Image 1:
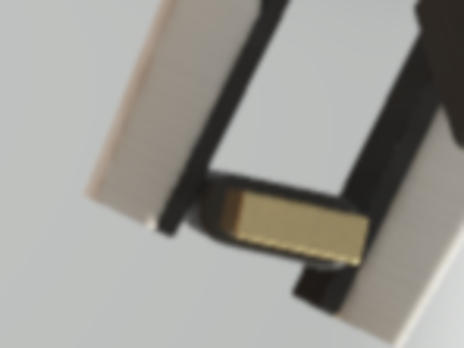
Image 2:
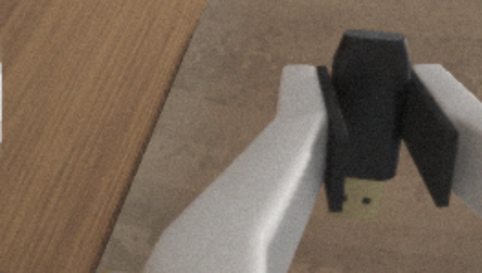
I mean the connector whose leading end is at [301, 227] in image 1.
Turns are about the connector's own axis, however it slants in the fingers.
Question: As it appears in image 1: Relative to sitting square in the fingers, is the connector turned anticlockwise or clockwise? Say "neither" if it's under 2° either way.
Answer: Anticlockwise

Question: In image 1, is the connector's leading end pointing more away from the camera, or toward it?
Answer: Toward

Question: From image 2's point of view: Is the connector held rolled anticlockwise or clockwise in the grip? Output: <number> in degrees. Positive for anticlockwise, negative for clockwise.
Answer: -14

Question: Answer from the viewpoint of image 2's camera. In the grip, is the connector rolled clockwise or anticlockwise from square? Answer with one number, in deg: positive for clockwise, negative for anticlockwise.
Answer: 14

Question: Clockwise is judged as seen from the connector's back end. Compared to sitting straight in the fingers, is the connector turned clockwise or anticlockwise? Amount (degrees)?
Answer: 14° clockwise
